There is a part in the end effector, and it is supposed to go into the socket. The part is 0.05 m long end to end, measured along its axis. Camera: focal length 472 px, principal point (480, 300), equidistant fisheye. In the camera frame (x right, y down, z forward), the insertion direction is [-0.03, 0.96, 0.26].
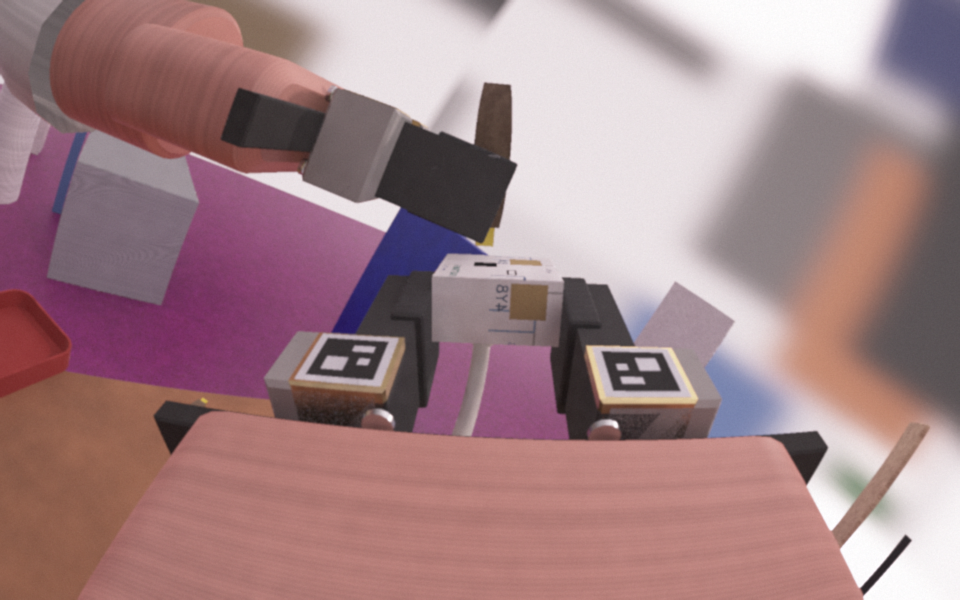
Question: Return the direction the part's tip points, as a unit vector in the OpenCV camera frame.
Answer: [-0.08, 0.95, 0.31]

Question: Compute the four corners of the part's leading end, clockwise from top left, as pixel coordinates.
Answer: (474, 242), (492, 243), (493, 247), (475, 245)

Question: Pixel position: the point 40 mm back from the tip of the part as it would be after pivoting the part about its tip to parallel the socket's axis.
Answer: (488, 116)

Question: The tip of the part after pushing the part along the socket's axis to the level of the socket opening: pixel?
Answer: (483, 249)

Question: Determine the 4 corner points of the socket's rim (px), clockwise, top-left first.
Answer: (474, 261), (497, 262), (496, 267), (473, 266)

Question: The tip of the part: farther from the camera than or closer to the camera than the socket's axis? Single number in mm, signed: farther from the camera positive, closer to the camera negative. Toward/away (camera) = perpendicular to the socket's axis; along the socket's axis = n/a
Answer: 25.3

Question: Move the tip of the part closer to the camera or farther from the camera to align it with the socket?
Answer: Closer

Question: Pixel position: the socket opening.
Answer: (485, 264)

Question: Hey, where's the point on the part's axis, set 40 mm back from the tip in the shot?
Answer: (494, 115)

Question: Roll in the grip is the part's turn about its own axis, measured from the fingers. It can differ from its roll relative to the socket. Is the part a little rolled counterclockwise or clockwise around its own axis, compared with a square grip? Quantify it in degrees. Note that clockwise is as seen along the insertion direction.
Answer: Counterclockwise, 5°

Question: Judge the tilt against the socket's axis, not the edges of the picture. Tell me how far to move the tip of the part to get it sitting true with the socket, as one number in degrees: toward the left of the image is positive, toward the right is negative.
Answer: -3°

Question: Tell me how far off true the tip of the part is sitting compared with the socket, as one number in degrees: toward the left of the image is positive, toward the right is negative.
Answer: 3°

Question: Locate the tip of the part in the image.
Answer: (483, 244)

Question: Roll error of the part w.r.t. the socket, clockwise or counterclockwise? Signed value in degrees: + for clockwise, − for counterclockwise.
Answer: -5
